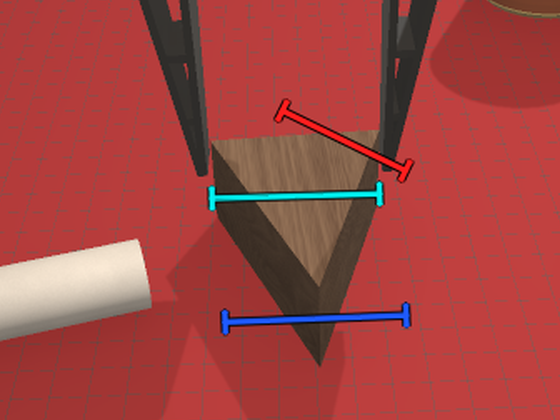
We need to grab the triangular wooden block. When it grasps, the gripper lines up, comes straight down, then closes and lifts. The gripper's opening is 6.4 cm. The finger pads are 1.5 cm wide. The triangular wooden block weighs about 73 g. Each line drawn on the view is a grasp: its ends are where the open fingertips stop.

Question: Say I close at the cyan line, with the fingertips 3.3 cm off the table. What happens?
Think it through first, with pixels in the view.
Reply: Open fingertips: (212, 198) and (379, 193)
Way in: clear.
The fingers overlap it by 0.6 cm from their tips.
Width at the pads: 4.9 cm
Once gripped, the pads press on it about 20° from head-on.
Weight: about 73 g
Center of mass: (303, 219), 0.2 cm horizontally from the middle of where it's gripped
The pads can hold that.
Answer: It's held firmly, and lifts cleanly.
